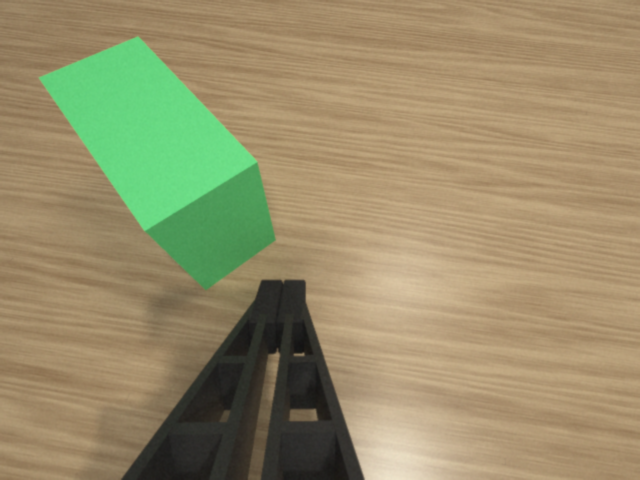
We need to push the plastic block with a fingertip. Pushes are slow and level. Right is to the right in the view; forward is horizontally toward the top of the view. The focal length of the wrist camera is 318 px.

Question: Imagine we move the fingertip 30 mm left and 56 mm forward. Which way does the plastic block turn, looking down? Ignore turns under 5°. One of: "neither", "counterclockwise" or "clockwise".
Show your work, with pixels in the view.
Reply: The push goes from (283, 293) to (220, 166).
In the view, it goes mostly up.
The center of mass is at (173, 170). Projected to the push's height, it's at (149, 131).
The push's line passes right of the center of mass.
Pushing up, right of the center of mass, turns it counterclockwise.
Answer: counterclockwise

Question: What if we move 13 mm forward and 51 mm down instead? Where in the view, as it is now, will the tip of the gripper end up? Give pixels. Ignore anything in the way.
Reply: (292, 296)

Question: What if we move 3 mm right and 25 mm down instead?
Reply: (294, 309)

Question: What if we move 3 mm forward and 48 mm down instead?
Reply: (291, 314)

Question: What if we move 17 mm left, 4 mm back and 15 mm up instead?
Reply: (222, 290)
